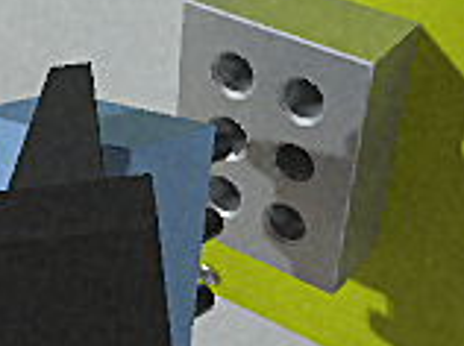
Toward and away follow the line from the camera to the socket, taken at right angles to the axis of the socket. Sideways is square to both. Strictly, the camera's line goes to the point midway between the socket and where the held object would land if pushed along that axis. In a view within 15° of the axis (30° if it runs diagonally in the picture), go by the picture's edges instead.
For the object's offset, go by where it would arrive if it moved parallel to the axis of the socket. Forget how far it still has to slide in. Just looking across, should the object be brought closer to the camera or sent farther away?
closer
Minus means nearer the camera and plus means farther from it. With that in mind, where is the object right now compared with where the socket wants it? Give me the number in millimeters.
+3.7 mm
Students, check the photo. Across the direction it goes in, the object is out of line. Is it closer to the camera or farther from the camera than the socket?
Farther
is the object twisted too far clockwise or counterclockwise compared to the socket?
counterclockwise
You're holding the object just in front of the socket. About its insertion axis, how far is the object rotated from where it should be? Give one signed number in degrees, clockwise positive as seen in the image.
-9°
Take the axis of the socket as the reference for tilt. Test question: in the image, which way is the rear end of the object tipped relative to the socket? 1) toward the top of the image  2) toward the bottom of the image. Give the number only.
1
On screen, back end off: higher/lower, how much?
Higher, 10°
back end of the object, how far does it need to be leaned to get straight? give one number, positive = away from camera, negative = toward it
+17°
